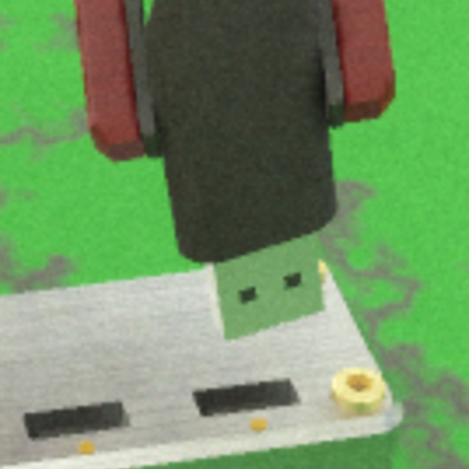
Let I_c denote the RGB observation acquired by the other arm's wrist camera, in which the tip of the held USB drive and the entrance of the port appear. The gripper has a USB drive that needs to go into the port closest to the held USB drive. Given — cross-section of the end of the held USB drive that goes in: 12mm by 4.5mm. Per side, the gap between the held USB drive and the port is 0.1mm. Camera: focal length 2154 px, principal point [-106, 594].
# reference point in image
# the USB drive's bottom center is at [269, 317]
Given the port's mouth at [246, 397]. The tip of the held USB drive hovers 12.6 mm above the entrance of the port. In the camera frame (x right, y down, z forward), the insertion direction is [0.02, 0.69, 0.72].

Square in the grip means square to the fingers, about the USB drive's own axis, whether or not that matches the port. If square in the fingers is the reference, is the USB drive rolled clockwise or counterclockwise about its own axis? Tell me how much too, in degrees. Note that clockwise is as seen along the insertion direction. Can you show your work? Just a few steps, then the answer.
Across its bottom, its midline runs from [219, 333] to [319, 301]
Square in the fingers, that would run from [216, 325] to [322, 309]
So it's rolled about 15° counterclockwise
So: counterclockwise, 15 degrees
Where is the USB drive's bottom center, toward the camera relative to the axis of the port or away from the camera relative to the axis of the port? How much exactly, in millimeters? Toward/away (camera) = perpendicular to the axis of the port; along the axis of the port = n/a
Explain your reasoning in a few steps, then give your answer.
Bottom at [269, 317], port at [246, 397]
Gap along the axis ≈ 12.6 mm
Pushed straight in, it lands at [258, 400]
Its miss has a component of 1.7 px toward the camera
Scale that way ≈ 5.53 px/mm
Offset = 1.7 / 5.53 = 0.3 mm
So: toward, 0.3 mm
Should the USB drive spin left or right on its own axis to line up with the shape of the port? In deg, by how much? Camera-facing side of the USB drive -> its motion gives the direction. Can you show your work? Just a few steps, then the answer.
Across its bottom, its midline runs from [219, 333] to [319, 301]
Matched to the port, that would run from [218, 331] to [319, 302]
So it's rolled about 3° right
So: left, 3 degrees
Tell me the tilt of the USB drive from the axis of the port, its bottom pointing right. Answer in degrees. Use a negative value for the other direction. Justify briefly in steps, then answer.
Bottom at [269, 317]
30 mm back along its center line: [238, 91]
If it were straight, that would be at [298, 91]
The difference has a component of 59.3 px left
At about 9.66 px/mm, that's 59.3 / 9.66 = 6.1 mm
Its back end leans asin(6.1 / 30) = 12° that way, so its bottom points right
So: 12
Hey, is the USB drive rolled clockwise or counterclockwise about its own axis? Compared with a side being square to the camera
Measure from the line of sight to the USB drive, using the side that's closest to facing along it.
counterclockwise
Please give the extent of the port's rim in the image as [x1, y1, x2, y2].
[190, 378, 301, 417]
